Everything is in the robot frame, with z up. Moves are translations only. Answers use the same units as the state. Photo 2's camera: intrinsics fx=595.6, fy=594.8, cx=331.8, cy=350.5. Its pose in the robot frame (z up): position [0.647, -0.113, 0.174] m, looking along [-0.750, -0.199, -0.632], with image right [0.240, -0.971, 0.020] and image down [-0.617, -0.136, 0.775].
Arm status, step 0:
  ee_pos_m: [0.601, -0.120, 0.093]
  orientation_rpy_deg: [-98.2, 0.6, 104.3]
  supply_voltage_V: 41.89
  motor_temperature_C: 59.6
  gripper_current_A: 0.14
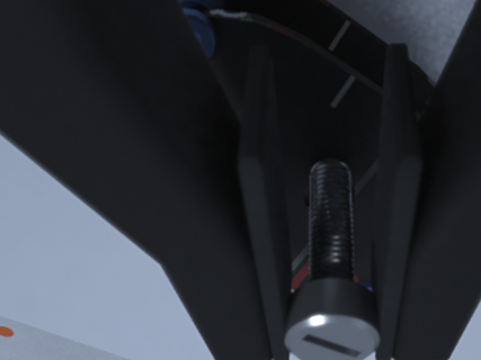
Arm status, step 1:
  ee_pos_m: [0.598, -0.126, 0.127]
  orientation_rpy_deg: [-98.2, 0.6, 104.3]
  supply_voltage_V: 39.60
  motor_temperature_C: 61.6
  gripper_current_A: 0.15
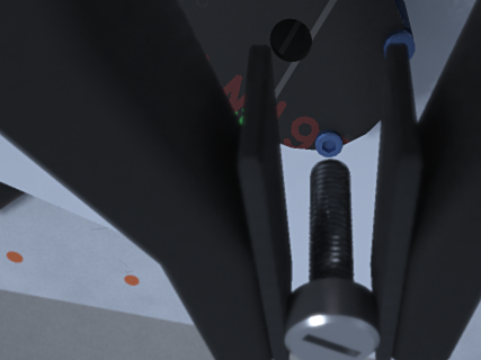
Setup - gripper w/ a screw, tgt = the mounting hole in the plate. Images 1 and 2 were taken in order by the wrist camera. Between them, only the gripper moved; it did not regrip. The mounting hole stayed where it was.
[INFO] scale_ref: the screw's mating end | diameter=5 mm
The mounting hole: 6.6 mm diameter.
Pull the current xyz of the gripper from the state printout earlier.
[0.598, -0.126, 0.127]
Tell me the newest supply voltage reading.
39.60 V
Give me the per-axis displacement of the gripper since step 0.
[-0.003, -0.006, 0.034]
